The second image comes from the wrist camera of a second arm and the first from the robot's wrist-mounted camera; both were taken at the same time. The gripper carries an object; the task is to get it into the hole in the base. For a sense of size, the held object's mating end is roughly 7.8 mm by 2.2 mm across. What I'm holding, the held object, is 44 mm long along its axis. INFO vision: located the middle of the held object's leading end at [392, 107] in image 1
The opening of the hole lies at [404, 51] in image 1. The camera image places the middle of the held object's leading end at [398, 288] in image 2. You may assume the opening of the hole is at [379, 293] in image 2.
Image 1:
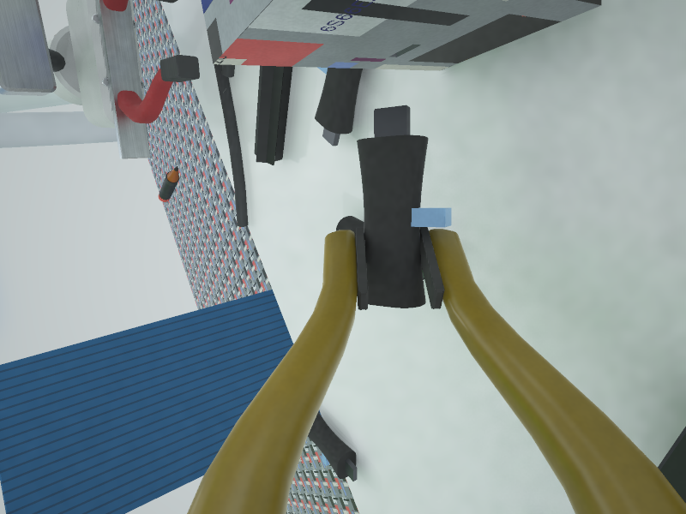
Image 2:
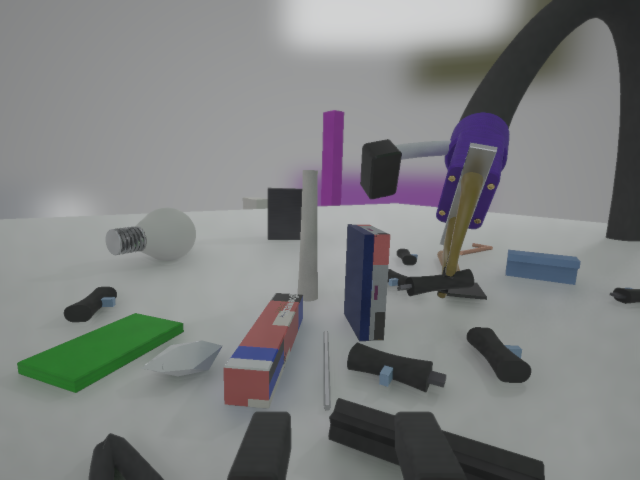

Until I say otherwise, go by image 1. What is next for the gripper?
Tilt the object's back end 7° right and 4° away from the camera, pivoting on its tip. Turn it 29° counterclockwise, as seen from its back end. Shift the object 4 mm right and 1 mm away from the camera. Then push it straight in.
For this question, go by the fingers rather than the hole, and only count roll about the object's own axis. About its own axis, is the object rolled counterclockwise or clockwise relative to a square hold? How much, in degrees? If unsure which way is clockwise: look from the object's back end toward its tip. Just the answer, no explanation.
counterclockwise, 28°
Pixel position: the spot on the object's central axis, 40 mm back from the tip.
[391, 283]
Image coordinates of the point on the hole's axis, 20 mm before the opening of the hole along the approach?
[414, 143]
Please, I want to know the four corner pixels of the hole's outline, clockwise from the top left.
[388, 56], [413, 44], [421, 44], [396, 57]
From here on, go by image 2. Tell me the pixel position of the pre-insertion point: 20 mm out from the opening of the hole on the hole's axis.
[410, 292]
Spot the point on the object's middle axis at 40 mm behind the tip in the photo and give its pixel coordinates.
[460, 279]
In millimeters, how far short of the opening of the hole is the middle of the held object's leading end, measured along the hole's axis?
12 mm
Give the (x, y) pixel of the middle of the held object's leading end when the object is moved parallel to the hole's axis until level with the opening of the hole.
[380, 288]
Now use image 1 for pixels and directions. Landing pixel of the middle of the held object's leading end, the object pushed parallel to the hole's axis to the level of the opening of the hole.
[385, 53]
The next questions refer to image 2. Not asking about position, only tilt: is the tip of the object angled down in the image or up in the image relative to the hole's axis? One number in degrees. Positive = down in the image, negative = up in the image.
6
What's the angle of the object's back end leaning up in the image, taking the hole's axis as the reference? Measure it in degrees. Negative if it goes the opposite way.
6
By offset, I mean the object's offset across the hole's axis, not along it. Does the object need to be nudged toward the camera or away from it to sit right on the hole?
Away from it
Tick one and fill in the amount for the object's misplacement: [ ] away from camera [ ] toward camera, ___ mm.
Toward camera, 3 mm
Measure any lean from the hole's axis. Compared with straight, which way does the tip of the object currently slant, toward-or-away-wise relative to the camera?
Away from the camera
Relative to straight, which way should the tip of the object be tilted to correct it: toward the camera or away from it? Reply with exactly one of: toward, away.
toward
